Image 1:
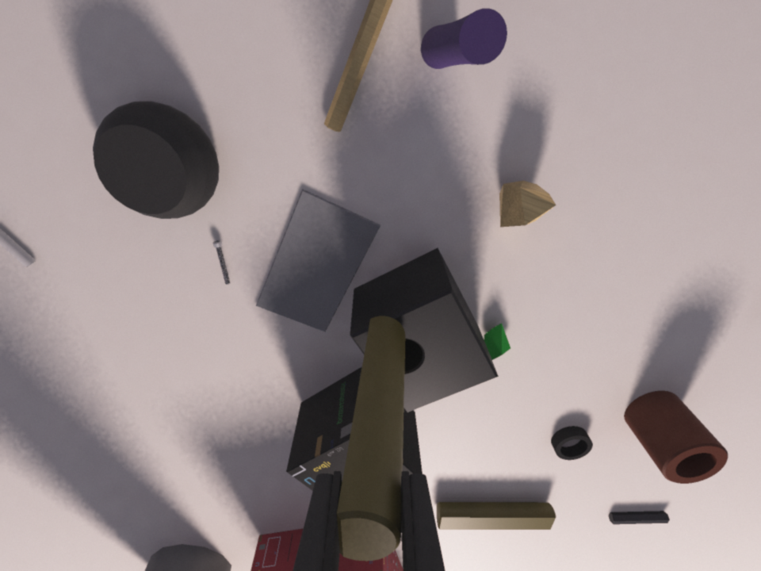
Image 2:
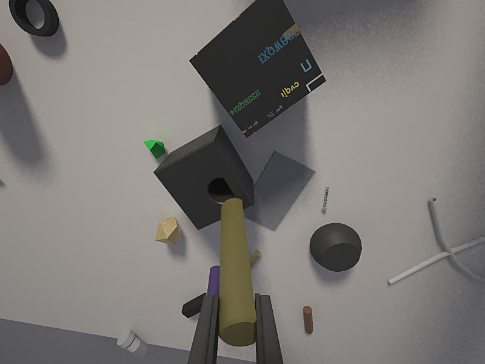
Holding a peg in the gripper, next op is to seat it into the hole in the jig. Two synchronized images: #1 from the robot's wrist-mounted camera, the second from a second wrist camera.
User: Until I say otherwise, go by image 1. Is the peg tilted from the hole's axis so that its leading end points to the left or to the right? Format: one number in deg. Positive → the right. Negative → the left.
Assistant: 5

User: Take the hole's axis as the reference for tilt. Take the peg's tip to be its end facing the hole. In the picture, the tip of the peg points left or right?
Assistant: right

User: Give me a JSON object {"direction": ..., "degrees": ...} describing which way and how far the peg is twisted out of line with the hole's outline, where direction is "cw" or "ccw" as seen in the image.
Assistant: {"direction": "cw", "degrees": 29}

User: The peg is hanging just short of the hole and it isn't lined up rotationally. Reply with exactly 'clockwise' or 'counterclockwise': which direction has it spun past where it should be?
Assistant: clockwise

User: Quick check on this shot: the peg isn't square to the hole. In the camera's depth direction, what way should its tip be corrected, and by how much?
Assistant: Toward the camera, 3°

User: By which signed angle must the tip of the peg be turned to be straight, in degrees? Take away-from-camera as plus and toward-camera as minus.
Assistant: -3°

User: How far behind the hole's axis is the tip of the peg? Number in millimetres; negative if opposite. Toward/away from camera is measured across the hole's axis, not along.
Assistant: -16.0

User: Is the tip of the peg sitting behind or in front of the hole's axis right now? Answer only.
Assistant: In front

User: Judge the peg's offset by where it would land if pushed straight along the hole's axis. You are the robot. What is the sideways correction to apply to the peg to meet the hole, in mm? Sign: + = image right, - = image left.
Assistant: +8.4 mm

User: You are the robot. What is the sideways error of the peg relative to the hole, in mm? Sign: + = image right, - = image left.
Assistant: -8.4 mm
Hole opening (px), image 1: (401, 356)
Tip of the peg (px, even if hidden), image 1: (383, 333)
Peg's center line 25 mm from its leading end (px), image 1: (379, 366)
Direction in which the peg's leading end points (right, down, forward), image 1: [0.07, -0.46, 0.89]
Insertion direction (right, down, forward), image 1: [-0.02, -0.49, 0.87]
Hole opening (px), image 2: (221, 191)
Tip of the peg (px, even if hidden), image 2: (234, 208)
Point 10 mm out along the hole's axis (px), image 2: (220, 197)
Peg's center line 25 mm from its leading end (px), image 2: (235, 228)
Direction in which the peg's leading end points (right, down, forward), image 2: [-0.07, -0.48, 0.88]
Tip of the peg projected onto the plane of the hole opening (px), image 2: (234, 208)
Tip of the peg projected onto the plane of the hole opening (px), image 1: (383, 332)

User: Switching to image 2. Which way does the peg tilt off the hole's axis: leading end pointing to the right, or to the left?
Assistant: Left

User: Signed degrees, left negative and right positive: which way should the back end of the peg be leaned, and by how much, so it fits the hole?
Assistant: -5°

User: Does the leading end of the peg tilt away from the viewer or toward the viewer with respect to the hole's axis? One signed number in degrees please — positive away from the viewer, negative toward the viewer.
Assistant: -2
